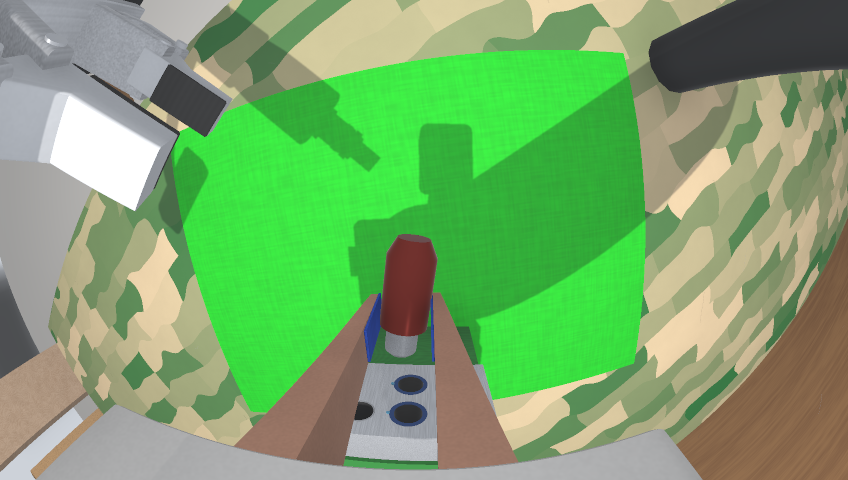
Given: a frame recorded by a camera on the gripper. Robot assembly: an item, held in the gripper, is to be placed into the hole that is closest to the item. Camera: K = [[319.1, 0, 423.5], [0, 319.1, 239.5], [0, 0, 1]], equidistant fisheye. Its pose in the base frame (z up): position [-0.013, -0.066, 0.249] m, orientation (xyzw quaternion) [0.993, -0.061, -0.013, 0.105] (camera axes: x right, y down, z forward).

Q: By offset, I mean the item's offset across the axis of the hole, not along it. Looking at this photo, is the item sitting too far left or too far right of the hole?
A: It's sitting too far left.

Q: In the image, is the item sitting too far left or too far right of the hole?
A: Left

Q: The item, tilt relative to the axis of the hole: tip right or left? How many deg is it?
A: Left, 7°

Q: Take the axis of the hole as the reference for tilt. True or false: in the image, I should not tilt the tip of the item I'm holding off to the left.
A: True

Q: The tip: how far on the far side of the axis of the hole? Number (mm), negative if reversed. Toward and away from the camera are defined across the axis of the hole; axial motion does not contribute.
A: +2

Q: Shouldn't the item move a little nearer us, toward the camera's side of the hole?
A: Yes

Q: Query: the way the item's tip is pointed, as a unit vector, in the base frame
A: [-0.26, -0.97, 0.00]

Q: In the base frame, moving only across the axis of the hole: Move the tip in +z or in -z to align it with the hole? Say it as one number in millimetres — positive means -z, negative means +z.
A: -2

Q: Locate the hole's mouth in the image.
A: x=408, y=413

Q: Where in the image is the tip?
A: x=399, y=351

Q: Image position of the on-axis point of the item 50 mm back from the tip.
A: x=414, y=241

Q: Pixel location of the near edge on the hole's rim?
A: x=408, y=423

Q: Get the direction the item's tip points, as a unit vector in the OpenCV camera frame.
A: [-0.13, 0.97, 0.21]

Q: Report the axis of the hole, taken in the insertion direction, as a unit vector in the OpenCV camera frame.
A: [-0.01, 0.98, 0.21]

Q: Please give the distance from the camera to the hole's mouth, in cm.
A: 16.4 cm

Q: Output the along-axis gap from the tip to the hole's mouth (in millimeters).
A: 36 mm

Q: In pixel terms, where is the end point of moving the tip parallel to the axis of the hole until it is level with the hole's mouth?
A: x=401, y=411
